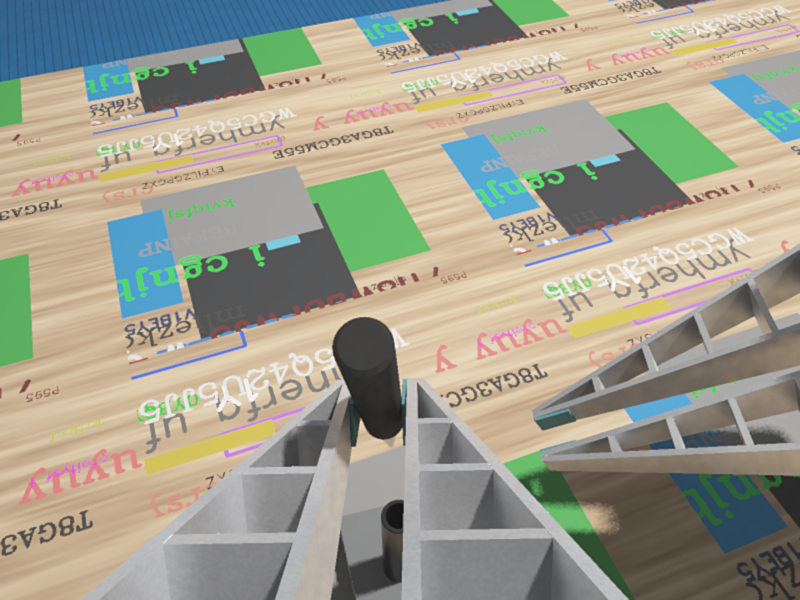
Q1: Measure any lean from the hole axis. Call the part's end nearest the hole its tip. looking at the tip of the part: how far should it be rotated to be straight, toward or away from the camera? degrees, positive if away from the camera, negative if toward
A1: -21°
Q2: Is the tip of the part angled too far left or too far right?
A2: Too far right
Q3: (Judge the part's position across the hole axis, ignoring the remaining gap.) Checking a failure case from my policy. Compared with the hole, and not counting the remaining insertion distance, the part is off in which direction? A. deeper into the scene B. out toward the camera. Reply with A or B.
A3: A
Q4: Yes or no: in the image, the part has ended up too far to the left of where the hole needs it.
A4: Yes
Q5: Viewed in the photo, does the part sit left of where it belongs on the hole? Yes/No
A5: Yes
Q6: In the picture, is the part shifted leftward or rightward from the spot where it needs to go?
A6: It's shifted leftward.
